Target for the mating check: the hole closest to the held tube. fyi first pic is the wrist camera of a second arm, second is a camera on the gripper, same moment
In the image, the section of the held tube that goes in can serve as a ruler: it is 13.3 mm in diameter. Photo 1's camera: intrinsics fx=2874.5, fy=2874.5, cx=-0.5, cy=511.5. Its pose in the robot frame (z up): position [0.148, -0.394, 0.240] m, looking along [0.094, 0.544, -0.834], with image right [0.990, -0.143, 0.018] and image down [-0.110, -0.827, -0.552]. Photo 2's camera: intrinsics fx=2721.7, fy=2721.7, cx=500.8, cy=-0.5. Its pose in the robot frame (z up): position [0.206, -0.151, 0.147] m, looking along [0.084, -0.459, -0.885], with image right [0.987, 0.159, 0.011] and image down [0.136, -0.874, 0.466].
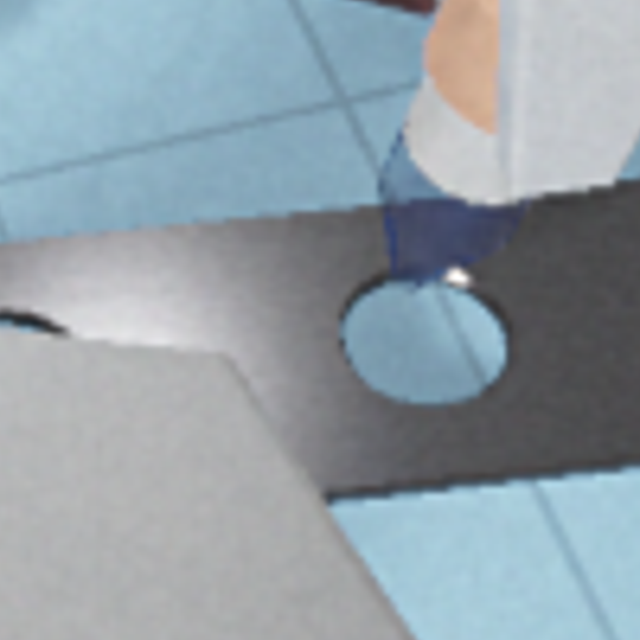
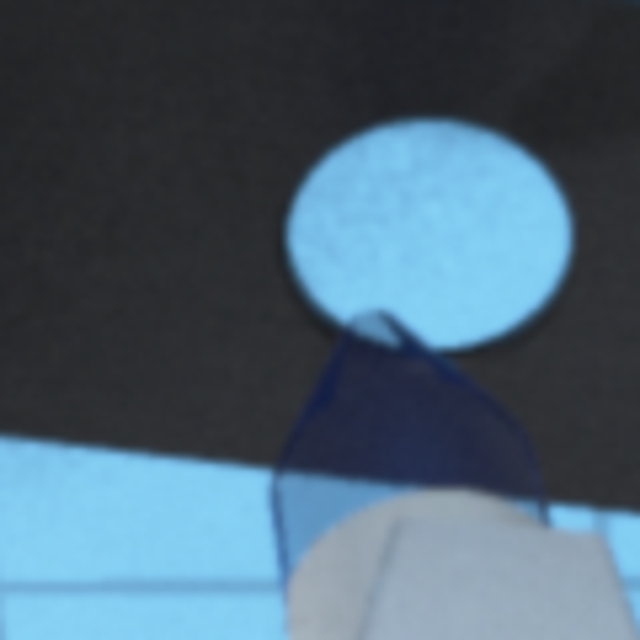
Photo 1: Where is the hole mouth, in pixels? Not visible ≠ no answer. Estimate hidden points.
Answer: [425, 334]
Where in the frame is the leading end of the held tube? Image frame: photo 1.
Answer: [408, 277]
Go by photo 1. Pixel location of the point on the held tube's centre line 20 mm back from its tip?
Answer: [477, 142]
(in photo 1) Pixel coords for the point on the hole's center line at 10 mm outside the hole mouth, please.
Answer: [440, 270]
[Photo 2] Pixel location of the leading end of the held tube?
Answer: [372, 334]
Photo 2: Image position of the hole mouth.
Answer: [429, 249]
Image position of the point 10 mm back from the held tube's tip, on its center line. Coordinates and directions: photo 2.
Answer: [398, 459]
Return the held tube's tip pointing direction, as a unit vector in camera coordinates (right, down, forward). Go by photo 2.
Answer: [-0.17, -0.52, 0.84]
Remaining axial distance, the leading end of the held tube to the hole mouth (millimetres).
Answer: 9 mm
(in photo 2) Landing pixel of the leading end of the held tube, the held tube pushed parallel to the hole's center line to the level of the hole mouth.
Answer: [378, 240]
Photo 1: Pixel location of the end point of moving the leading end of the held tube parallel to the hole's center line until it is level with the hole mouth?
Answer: [395, 336]
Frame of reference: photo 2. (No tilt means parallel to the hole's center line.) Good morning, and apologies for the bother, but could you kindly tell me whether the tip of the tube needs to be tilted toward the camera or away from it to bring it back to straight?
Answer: Away
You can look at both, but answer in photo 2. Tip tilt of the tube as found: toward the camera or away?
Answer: As found, the tip is tilted 4° toward the camera.
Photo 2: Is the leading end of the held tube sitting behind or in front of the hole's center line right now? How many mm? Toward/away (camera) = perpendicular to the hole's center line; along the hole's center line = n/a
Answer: In front, 1 mm
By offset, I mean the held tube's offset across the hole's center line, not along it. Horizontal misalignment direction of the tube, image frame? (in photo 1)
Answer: left
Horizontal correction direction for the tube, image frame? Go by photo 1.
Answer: right
